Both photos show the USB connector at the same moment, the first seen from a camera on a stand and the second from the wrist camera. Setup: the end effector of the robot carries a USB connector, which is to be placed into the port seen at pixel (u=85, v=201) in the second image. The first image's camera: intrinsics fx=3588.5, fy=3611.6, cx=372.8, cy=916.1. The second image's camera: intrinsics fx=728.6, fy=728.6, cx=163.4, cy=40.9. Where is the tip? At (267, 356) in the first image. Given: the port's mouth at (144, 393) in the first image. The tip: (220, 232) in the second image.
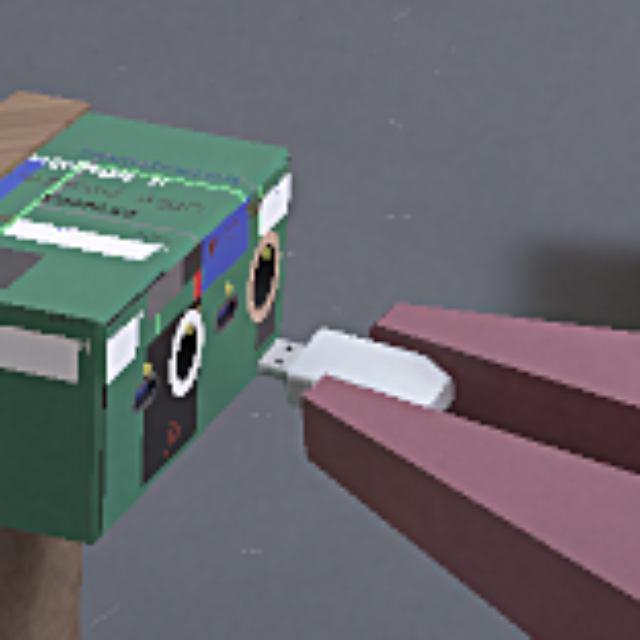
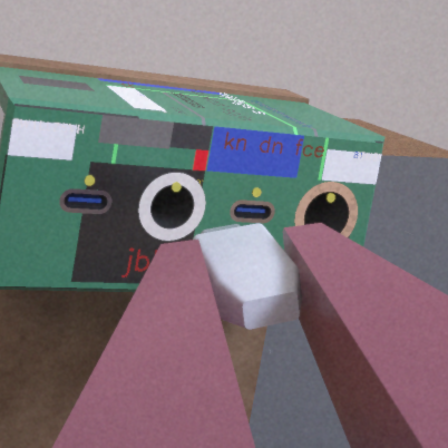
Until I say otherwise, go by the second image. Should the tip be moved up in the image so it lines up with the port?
Yes
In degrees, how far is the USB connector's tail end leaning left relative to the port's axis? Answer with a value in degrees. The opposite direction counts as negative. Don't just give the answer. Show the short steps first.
Tip at (220, 232)
30 mm back along its center line: (266, 303)
If it were straight, that would be at (294, 305)
The difference has a component of 27.4 px left
At about 5.92 px/mm, that's 27.4 / 5.92 = 4.6 mm
Its tail end leans asin(4.6 / 30) = 9° that way, so its tip points right
=> 9
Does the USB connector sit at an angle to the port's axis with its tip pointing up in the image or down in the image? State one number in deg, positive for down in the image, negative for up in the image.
2
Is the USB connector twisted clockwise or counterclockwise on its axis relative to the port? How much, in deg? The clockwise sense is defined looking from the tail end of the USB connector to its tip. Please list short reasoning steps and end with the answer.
Across its tip, its midline runs from (200, 236) to (241, 228)
Matched to the port, that would run from (200, 230) to (240, 234)
So it's rolled about 17° counterclockwise
=> Counterclockwise, 17°
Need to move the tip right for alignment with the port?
No
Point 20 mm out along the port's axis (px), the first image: (260, 417)
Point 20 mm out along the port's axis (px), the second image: (109, 240)
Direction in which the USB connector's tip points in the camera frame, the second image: [-0.16, -0.11, 0.98]
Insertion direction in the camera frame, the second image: [-0.31, -0.13, 0.94]
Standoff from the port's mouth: 12.2 mm
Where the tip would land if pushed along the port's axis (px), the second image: (198, 210)
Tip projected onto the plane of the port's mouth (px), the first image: (199, 342)
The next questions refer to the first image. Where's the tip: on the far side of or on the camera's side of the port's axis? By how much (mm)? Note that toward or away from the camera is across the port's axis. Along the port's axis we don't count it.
Far side, 22.3 mm
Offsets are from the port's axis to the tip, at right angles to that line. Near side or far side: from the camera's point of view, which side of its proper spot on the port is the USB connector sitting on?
Far side
